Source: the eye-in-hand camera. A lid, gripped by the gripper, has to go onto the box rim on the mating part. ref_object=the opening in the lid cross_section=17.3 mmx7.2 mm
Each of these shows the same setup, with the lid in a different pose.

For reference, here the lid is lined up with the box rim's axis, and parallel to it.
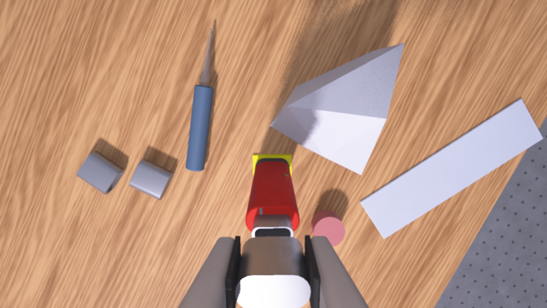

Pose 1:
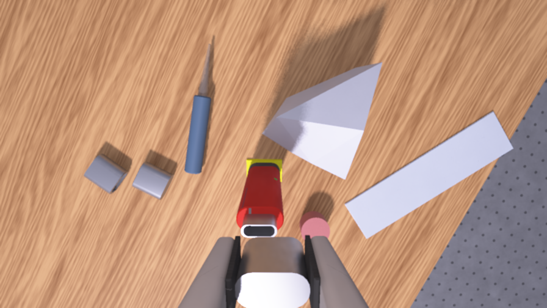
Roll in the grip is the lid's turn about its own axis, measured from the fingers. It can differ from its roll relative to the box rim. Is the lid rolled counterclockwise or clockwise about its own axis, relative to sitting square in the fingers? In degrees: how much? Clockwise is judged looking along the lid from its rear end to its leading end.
0°

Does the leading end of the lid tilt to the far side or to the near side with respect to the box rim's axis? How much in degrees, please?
Far side, 2°

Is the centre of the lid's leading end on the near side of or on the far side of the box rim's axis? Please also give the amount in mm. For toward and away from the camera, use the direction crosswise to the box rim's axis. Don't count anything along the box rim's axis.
Near side, 7 mm

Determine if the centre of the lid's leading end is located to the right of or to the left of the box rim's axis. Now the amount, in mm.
Right, 6 mm

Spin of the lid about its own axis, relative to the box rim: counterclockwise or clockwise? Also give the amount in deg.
Counterclockwise, 1°
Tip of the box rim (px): (259, 231)

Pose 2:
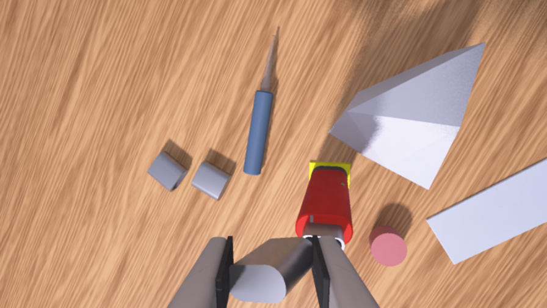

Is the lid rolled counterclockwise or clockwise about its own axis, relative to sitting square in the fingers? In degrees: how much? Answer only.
Counterclockwise, 15°

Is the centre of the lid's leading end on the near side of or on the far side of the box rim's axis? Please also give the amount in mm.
Far side, 2 mm

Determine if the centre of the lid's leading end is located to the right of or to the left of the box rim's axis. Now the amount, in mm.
Left, 11 mm

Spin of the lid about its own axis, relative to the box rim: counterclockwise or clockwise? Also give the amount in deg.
Counterclockwise, 16°
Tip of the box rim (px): (322, 244)
